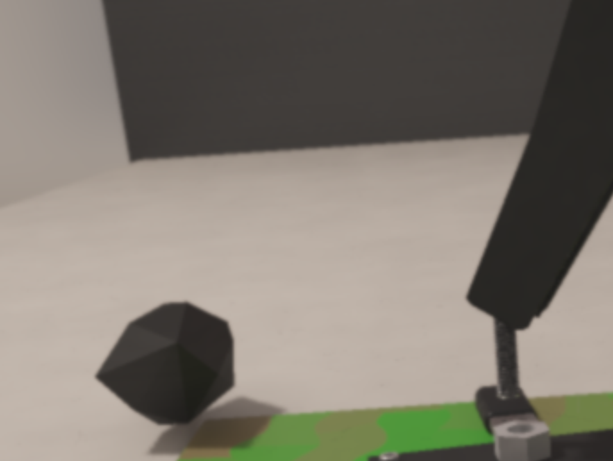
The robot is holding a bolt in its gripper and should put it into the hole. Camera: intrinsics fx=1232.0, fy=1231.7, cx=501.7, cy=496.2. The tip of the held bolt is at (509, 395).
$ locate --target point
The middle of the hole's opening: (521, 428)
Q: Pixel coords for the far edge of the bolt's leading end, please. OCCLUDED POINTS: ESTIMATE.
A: (508, 391)
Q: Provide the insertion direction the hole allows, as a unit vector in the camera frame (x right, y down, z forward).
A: [0.07, 0.93, 0.36]
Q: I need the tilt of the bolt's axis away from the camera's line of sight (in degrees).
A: 74
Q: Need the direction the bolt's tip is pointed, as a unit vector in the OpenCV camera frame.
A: [0.07, 0.93, 0.36]
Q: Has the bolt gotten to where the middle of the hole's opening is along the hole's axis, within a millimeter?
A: No
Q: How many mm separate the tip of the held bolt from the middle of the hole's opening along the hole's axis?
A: 7 mm
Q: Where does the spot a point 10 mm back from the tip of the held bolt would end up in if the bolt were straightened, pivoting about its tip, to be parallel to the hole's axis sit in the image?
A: (506, 356)
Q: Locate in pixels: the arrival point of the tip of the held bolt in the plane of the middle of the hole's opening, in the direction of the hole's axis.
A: (510, 419)
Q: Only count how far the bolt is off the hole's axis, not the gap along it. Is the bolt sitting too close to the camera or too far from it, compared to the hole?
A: Too far
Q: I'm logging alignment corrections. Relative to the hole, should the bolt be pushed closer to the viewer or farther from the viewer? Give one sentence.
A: It should be pushed closer to the viewer.
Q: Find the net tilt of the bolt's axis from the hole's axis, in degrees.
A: 0
